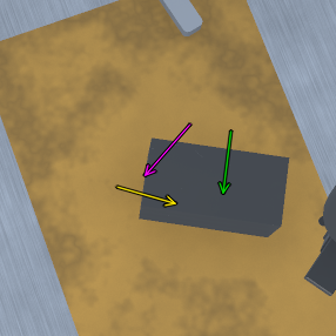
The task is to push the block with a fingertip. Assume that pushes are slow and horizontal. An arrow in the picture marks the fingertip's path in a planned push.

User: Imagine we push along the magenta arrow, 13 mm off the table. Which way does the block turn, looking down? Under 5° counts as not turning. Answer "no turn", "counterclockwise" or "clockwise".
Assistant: counterclockwise
